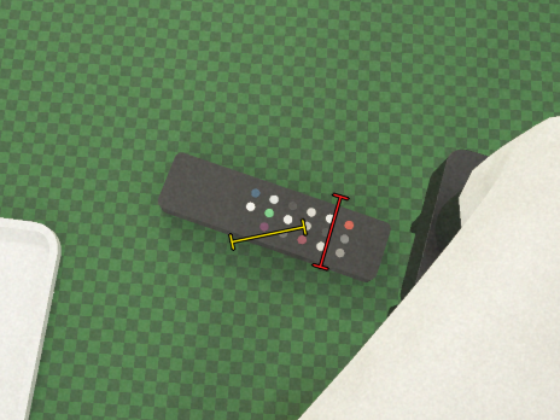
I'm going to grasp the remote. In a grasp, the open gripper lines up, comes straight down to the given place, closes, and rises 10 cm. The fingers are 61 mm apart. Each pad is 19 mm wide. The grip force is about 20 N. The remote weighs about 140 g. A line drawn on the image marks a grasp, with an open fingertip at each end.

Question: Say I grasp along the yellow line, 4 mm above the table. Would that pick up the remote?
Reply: No
